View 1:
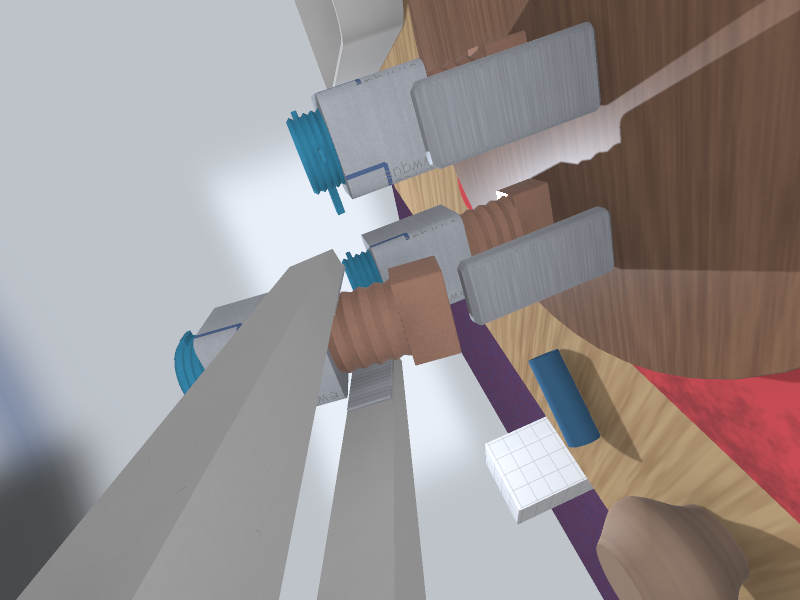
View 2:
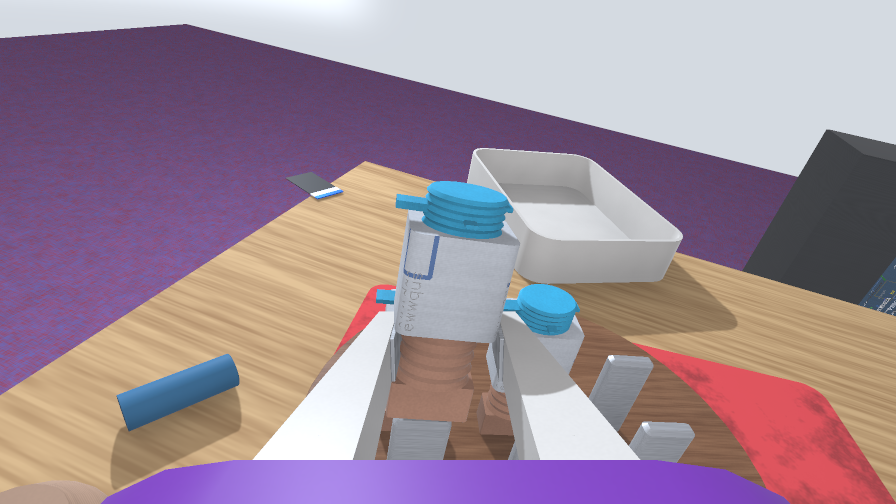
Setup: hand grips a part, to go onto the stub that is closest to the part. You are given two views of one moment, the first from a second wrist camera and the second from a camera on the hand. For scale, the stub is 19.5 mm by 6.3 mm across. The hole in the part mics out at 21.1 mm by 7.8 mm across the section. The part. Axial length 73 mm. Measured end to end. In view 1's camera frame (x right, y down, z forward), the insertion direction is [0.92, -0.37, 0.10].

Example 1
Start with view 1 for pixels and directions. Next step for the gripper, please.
Tilt the part's rear end 6 degrees toward the bottom of the picture and 8 degrees toward the viewer, pivoting on its leading end. Then guide it straight on.
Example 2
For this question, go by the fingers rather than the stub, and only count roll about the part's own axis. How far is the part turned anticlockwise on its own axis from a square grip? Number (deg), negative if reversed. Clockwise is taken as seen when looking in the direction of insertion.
+6
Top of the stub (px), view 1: (465, 295)
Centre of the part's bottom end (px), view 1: (448, 304)
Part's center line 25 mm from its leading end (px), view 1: (360, 329)
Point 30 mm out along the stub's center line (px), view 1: (364, 337)
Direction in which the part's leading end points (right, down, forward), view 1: [0.96, -0.27, -0.04]
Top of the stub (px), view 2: (423, 417)
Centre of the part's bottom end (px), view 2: (425, 407)
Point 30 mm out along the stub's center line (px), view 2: (436, 351)
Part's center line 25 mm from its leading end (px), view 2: (438, 341)
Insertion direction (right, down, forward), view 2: [-0.16, 0.84, 0.52]
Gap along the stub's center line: 5.6 mm
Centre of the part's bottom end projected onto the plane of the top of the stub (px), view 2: (423, 418)
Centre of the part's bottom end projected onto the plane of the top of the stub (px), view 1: (466, 296)
